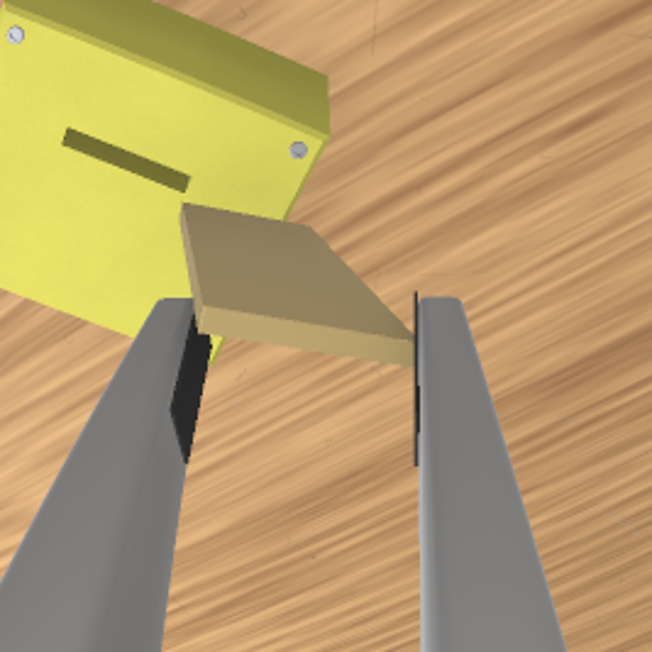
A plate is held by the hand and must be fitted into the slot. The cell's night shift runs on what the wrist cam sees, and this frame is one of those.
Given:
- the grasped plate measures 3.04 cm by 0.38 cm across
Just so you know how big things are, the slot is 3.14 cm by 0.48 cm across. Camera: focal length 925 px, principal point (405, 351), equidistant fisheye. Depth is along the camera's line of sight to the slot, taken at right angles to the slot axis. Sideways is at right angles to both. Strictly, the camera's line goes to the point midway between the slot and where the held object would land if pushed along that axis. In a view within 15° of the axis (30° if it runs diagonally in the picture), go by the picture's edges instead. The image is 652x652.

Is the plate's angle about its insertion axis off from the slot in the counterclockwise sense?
Yes.
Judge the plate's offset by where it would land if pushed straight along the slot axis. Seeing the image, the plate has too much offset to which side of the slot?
The right
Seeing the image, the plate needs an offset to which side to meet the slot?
The left
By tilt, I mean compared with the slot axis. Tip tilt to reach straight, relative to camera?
20° toward the camera.
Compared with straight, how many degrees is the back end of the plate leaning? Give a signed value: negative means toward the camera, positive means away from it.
-20°
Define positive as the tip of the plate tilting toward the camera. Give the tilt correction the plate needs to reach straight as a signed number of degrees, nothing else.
20
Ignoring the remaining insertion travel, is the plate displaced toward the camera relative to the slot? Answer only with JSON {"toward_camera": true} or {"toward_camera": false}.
{"toward_camera": false}
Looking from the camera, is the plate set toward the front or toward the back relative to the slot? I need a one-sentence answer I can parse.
It is set toward the back.
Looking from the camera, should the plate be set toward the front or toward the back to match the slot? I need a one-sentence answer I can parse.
It should be set toward the front.
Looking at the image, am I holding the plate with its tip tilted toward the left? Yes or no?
Yes
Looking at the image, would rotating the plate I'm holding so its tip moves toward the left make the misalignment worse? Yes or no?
Yes
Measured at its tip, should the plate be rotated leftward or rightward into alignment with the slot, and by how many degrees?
Rightward, 4°
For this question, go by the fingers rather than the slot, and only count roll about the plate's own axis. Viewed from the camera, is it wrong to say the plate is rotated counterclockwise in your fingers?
Yes
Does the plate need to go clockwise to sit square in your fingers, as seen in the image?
No
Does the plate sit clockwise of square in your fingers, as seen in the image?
Yes
